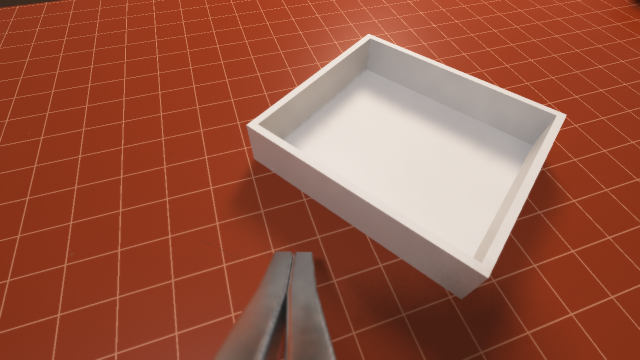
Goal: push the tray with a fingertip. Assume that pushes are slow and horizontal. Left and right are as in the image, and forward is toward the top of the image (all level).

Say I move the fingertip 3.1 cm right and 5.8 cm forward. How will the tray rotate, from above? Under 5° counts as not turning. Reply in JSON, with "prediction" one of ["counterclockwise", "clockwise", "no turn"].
{"prediction": "clockwise"}
